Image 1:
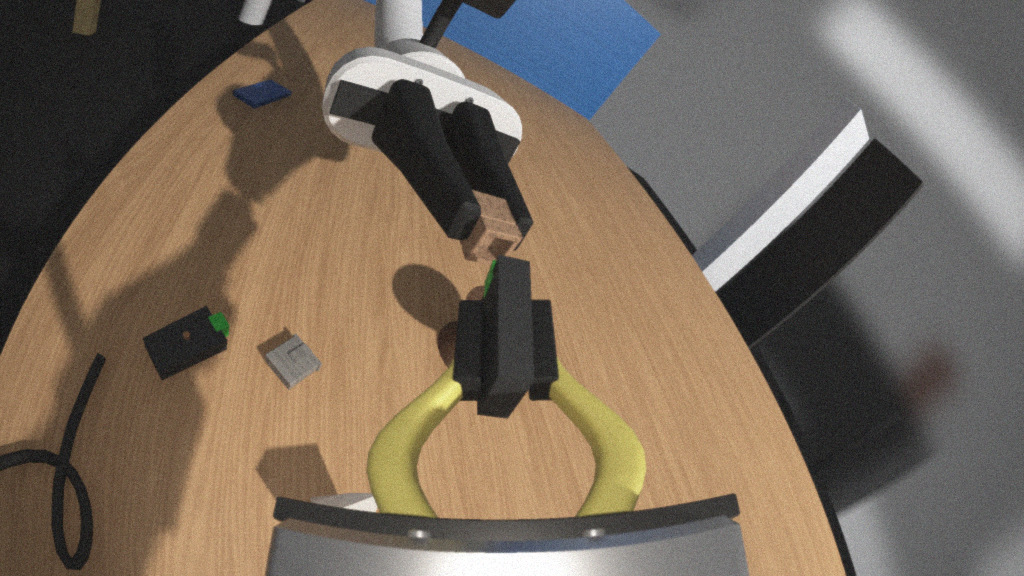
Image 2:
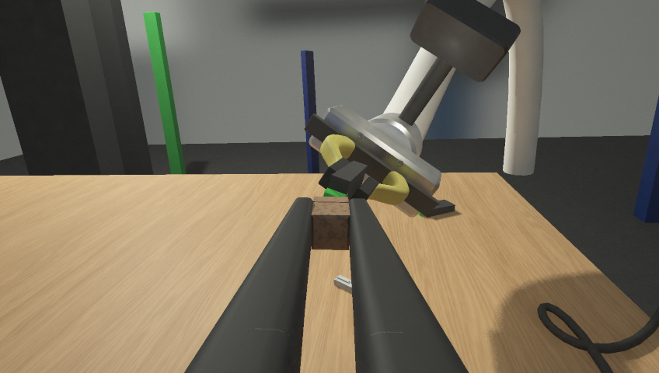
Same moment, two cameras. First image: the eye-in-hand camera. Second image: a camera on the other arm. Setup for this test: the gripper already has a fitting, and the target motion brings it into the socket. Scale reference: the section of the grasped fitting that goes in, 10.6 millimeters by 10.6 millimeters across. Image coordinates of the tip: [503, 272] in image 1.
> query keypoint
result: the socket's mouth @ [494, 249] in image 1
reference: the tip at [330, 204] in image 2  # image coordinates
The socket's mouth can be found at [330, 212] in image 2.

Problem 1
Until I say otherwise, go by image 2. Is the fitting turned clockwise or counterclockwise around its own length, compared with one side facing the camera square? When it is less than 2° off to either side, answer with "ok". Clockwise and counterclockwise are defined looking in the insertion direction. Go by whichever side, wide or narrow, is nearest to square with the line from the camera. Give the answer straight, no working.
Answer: clockwise
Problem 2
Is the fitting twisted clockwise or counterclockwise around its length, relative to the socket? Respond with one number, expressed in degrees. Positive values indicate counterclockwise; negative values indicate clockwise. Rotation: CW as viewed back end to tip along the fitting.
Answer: 14
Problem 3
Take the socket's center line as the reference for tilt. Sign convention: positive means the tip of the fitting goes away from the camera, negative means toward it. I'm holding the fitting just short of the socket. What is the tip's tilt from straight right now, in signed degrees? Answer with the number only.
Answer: -2
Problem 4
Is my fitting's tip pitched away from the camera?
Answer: No.
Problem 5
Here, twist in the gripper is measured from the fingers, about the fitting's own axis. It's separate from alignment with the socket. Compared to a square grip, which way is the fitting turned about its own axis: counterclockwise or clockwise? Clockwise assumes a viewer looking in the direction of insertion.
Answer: clockwise
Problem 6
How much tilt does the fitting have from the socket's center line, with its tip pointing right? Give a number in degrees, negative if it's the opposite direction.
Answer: -18
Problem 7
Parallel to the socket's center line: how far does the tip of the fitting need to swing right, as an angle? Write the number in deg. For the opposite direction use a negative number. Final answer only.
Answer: 18
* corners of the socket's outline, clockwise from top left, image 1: [488, 235], [514, 241], [499, 262], [473, 257]
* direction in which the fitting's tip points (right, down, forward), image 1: [0.00, -0.71, 0.70]
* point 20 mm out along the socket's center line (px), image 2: [331, 198]
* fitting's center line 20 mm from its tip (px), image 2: [341, 193]
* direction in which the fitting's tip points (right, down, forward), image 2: [-0.33, 0.25, -0.91]
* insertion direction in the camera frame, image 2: [-0.02, 0.29, -0.96]
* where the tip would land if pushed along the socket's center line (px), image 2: [330, 212]
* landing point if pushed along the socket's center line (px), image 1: [494, 249]
